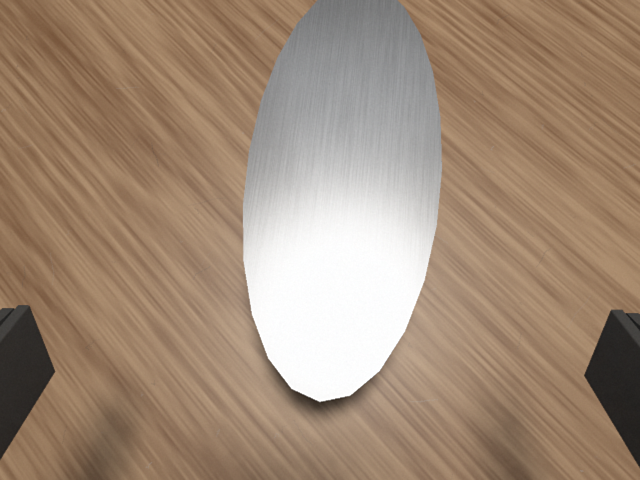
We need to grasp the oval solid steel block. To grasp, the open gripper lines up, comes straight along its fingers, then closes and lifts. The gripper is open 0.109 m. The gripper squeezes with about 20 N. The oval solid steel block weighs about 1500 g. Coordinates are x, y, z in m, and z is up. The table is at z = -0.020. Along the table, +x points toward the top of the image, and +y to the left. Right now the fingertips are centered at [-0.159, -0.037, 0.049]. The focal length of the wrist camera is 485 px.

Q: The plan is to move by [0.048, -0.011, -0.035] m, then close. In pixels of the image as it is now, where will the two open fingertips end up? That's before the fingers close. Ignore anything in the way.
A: [172, 191] and [539, 194]

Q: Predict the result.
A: The fingers miss it, and close on air.

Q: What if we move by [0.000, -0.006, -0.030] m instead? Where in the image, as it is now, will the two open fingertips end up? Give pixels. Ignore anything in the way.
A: [132, 353] and [557, 356]

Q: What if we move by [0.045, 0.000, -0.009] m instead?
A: [96, 156] and [543, 159]
